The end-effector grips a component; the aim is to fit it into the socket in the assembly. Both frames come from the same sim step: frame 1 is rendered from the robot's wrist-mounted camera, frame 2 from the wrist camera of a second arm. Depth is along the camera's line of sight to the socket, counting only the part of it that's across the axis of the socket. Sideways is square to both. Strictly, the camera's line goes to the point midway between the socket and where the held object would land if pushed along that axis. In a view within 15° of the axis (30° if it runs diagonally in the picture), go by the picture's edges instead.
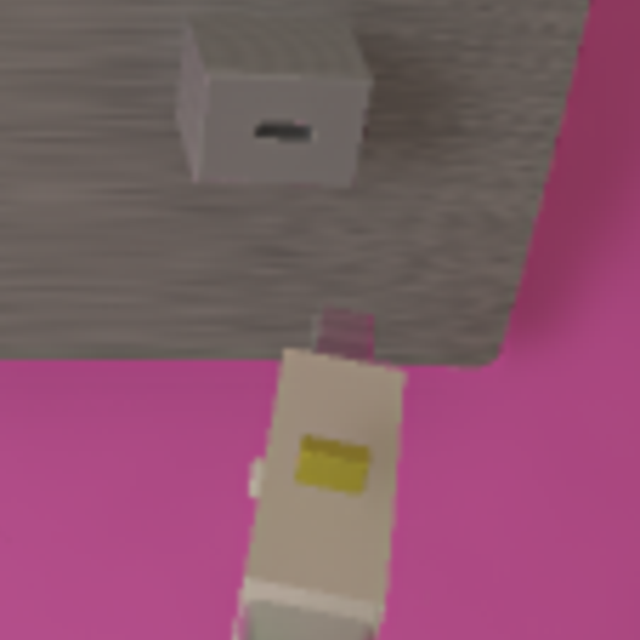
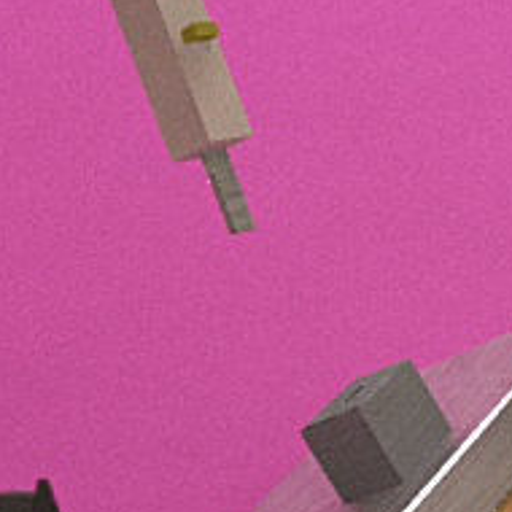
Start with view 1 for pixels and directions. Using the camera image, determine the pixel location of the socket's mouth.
[283, 132]
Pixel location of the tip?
[346, 315]
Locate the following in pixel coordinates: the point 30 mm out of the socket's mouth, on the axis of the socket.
[343, 300]
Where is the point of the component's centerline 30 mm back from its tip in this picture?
[319, 531]
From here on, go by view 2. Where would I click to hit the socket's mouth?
[353, 393]
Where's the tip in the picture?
[244, 231]
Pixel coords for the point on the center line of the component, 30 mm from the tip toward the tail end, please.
[172, 43]
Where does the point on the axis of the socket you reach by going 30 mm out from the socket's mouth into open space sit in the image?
[252, 228]
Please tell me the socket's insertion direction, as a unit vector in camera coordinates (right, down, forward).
[0.51, 0.81, 0.29]
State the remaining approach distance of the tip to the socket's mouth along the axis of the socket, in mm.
30.3 mm
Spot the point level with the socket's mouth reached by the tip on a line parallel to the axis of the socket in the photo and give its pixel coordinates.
[346, 397]
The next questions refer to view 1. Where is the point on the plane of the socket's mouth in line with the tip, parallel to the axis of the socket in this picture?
[286, 143]
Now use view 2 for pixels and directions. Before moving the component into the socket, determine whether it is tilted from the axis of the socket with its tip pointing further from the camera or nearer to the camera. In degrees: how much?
Nearer, 11°
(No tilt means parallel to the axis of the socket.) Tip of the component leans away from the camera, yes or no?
No
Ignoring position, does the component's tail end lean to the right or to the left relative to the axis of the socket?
Right
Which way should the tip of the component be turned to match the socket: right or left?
Right
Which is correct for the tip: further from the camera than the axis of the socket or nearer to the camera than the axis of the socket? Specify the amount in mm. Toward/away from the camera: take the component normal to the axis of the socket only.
Further, 0.5 mm
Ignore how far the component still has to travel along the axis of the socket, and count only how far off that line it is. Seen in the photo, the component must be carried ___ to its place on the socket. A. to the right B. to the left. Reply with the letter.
A
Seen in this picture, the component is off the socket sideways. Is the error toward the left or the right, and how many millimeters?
Toward the left, 1.3 mm
